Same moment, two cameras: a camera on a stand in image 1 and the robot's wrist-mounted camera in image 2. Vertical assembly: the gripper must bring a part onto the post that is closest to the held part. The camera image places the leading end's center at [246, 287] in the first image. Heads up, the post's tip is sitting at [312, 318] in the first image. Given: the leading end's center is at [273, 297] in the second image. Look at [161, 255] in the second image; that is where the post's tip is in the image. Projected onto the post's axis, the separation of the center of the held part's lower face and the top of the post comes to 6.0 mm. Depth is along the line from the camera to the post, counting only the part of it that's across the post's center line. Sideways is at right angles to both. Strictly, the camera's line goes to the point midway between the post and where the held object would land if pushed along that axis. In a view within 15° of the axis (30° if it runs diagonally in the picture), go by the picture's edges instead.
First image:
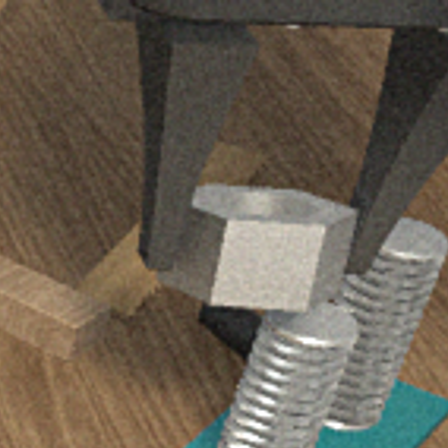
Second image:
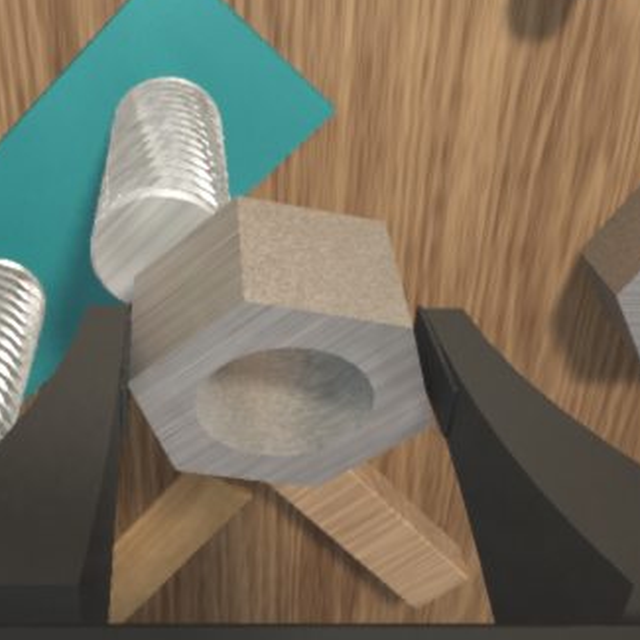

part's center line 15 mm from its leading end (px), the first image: [259, 226]
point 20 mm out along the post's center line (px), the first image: [339, 245]
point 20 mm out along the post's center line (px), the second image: [158, 328]
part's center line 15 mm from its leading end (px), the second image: [281, 374]
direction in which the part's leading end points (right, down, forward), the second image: [-0.01, -0.65, 0.76]
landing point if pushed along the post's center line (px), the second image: [269, 277]
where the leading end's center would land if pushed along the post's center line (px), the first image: [239, 309]
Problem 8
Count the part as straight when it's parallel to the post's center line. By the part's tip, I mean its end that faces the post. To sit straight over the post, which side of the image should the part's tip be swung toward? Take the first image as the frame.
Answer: Left
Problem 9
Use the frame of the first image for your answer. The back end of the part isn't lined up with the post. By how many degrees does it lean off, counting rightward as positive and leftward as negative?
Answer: -6.0°
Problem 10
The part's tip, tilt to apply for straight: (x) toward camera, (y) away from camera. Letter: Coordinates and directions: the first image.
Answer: y
